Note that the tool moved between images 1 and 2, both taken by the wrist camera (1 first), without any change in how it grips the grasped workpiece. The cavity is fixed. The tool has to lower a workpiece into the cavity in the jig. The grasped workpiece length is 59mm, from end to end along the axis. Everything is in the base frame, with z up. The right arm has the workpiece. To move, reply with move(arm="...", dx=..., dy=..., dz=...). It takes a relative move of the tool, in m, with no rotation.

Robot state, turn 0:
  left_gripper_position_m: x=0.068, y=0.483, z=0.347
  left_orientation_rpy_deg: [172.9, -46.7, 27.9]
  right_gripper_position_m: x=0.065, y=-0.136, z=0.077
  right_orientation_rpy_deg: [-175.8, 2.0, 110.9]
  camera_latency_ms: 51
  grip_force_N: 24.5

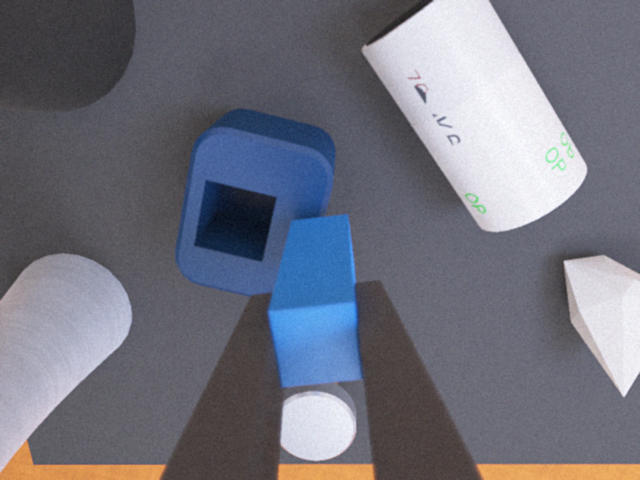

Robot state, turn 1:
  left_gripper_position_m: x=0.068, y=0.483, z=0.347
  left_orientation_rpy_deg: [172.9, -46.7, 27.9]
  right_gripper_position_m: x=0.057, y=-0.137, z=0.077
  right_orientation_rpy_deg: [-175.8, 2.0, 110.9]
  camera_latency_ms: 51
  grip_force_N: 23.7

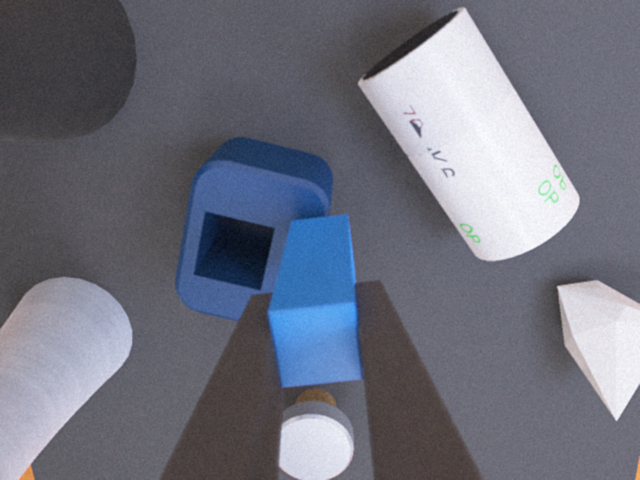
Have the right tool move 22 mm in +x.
move(arm="right", dx=0.022, dy=0.000, dz=0.000)
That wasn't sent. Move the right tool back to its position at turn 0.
move(arm="right", dx=0.008, dy=0.001, dz=0.000)
